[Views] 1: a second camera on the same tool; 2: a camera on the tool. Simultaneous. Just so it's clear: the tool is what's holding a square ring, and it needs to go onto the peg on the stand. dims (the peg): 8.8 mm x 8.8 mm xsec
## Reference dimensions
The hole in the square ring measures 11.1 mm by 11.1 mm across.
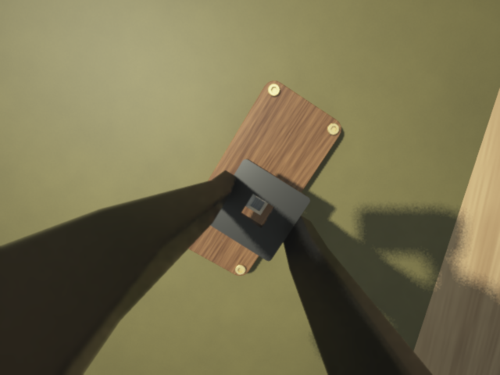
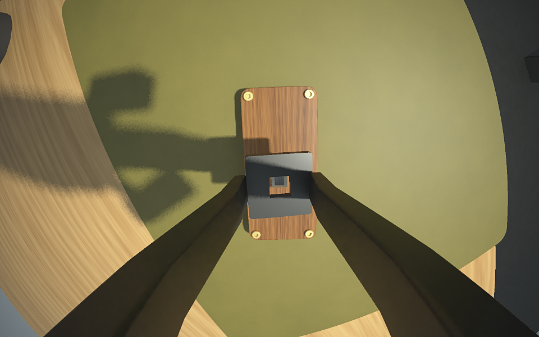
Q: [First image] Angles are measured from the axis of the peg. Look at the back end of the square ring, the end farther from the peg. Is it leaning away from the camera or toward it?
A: Toward it
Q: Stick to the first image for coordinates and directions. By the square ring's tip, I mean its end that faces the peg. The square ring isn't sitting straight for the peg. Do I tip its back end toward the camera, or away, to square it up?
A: Away
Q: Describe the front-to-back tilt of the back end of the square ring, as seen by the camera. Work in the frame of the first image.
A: Leaning toward the camera
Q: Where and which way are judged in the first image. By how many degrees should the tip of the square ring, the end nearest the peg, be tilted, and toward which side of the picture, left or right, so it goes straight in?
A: 6° to the left
